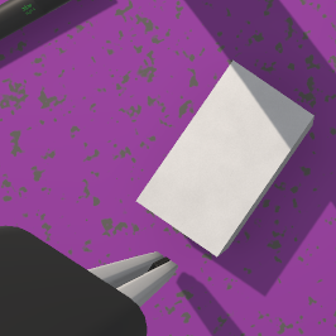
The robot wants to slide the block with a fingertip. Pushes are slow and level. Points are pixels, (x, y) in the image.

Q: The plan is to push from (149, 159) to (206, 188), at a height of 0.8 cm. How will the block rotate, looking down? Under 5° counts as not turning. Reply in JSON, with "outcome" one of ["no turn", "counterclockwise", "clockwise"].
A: {"outcome": "counterclockwise"}
